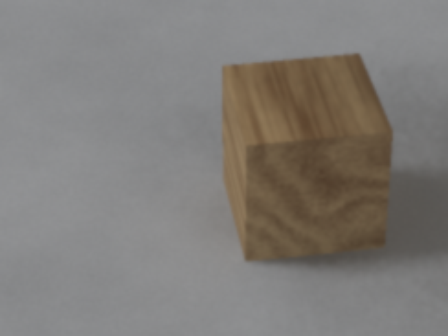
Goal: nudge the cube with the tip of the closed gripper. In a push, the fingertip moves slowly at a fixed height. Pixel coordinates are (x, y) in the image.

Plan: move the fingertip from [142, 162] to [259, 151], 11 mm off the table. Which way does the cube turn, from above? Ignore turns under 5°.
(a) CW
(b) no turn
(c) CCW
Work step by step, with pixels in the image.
In the image, it goes mostly right.
The center of mass is at [303, 156]. Projected to the push's height, it's at [302, 169].
The push's line passes above the center of mass.
Pushing right, above the center of mass, turns it clockwise.
Answer: a
